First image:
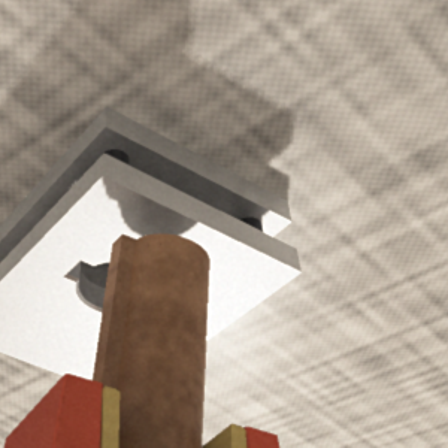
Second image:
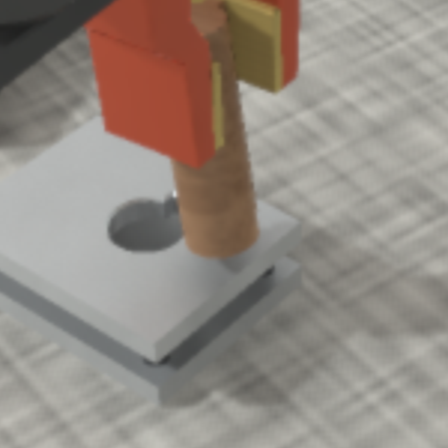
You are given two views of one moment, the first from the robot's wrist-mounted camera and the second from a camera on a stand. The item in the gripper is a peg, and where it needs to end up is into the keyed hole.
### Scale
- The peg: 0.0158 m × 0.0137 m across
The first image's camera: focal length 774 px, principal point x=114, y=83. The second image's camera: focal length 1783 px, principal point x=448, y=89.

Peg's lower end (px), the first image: x=167, y=257
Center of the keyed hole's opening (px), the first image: x=120, y=289
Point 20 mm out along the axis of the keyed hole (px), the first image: x=116, y=396
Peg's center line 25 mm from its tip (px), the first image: x=153, y=415
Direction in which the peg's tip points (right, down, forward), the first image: [0.13, -0.71, 0.69]
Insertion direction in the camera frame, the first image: [0.03, -0.64, 0.77]
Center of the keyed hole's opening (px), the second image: x=147, y=224
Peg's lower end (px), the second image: x=222, y=237
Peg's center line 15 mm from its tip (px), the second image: x=211, y=169
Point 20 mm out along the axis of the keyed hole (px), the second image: x=140, y=141
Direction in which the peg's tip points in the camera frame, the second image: [0.07, 0.85, 0.52]
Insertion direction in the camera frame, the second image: [-0.04, 0.80, 0.60]
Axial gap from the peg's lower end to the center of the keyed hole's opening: 4.6 mm
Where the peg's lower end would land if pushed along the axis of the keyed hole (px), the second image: x=223, y=255
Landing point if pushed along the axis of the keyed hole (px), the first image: x=166, y=234
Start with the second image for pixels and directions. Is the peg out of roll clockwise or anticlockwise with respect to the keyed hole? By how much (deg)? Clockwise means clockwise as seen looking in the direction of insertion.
Anticlockwise, 7°
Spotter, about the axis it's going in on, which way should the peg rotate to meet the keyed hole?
Clockwise
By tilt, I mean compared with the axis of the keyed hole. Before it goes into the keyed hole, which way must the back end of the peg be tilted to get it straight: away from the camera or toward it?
The back end must be tilted 7° toward the camera.
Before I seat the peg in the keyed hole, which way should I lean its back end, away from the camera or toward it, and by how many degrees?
Toward the camera, by 7 degrees.
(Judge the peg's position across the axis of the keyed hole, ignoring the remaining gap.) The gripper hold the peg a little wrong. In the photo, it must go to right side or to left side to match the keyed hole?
Left side
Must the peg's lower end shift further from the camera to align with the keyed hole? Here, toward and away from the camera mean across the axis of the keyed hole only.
Yes
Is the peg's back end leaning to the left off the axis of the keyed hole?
Yes
